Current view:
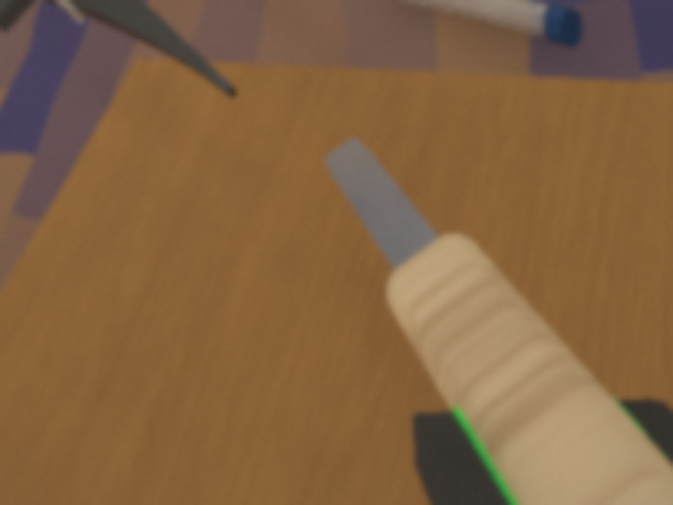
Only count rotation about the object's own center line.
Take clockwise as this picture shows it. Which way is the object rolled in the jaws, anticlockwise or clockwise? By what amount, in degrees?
Anticlockwise, 31 deg
